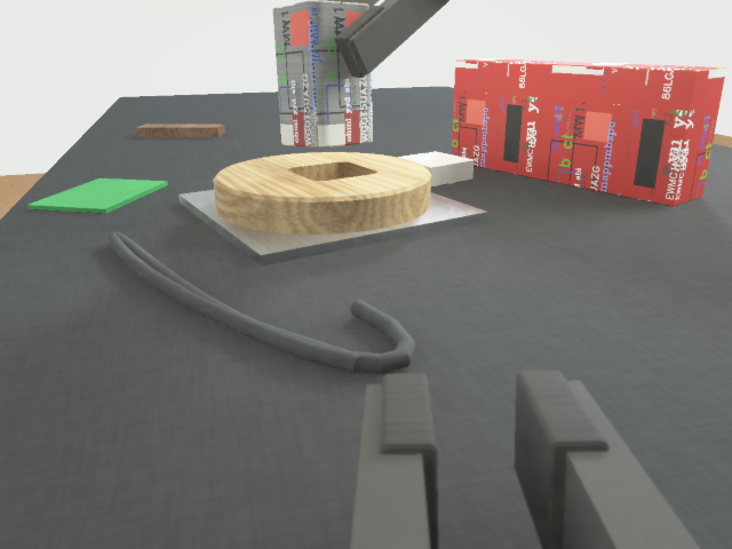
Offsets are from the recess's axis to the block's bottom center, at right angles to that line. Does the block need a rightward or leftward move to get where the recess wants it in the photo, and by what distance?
Rightward, 2.2 mm

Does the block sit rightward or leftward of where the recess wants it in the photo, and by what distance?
Leftward, 2.2 mm

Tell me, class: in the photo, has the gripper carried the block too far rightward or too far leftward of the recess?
It has carried it too far leftward.

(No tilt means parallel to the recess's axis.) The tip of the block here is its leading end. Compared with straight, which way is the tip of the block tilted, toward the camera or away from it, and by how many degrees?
Toward the camera, 4.8°
